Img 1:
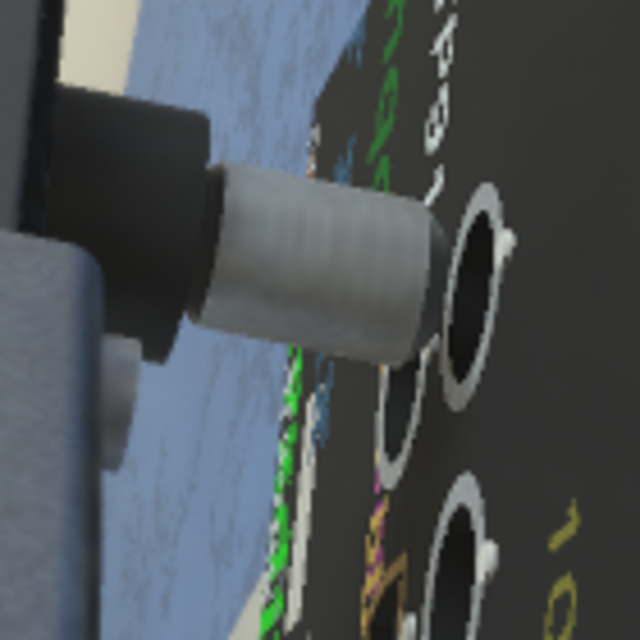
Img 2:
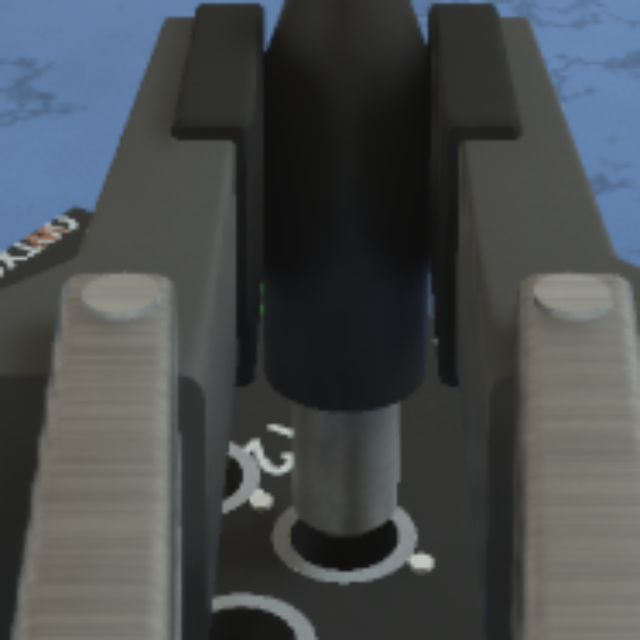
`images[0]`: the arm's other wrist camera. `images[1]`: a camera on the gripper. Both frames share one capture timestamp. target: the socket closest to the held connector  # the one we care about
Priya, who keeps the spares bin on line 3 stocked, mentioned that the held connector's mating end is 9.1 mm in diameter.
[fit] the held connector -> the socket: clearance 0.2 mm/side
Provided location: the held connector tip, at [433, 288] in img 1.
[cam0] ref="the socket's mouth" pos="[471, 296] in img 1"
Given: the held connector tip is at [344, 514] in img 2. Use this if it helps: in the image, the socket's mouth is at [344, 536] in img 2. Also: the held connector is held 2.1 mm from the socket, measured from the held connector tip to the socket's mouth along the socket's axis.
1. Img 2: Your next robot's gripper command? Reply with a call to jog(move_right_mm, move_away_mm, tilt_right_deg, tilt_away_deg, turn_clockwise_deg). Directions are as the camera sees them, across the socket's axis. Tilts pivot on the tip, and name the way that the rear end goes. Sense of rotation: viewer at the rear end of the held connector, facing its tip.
jog(0.0, 0.0, 0, 0, 0)

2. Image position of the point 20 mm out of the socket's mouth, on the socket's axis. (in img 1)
[114, 223]

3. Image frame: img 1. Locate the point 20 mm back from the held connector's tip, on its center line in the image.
[76, 215]

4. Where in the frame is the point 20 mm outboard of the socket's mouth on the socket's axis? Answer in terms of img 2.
[344, 323]

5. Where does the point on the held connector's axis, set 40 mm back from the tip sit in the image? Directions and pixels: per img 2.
[347, 76]

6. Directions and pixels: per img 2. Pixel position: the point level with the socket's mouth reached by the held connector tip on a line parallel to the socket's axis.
[344, 536]

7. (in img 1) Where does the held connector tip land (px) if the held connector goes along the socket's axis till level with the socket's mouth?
[471, 296]

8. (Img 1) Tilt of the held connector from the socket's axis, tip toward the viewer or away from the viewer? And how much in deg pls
0 deg
